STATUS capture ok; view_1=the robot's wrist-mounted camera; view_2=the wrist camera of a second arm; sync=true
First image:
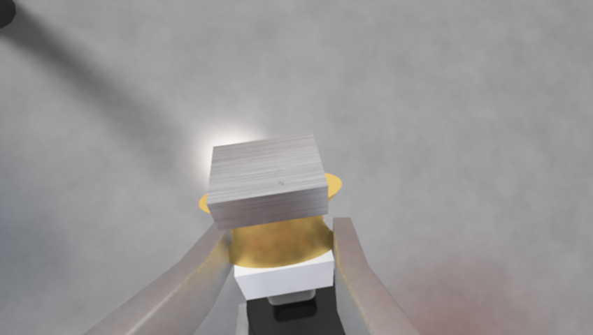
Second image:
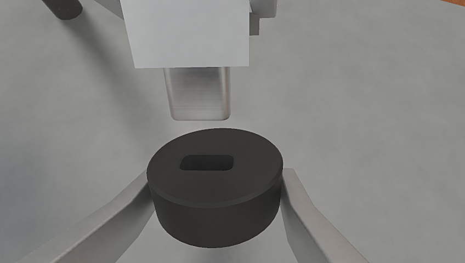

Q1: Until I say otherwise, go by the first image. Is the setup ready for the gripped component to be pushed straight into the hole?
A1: Yes. It's lined up and straight, so push it straight in.
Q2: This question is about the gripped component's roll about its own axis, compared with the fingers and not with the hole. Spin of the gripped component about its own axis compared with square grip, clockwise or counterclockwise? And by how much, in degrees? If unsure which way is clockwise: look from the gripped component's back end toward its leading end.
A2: 11° counterclockwise
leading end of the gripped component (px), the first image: (291,290)
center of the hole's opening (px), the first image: (294,306)
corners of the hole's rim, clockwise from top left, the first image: (272,298), (313,291), (318,314), (274,322)
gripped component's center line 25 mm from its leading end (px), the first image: (286,266)
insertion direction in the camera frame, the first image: [0.08, 0.71, 0.70]
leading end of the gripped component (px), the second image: (202,114)
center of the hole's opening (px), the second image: (206,160)
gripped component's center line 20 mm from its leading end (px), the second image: (196,61)
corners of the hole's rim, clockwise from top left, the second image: (184,153), (234,153), (232,169), (176,169)
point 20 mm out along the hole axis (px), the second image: (202,118)
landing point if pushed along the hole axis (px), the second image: (206,161)
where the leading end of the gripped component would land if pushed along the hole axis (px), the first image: (294,306)
